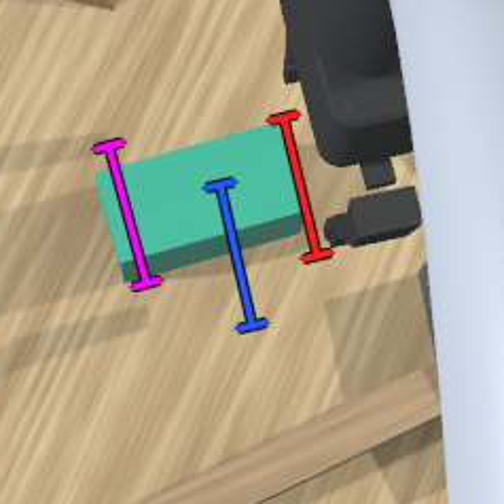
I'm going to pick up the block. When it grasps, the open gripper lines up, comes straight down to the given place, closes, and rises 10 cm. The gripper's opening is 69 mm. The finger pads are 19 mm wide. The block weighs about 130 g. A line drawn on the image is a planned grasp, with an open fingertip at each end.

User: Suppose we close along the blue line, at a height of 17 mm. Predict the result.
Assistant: A finger hits the block on the way in.
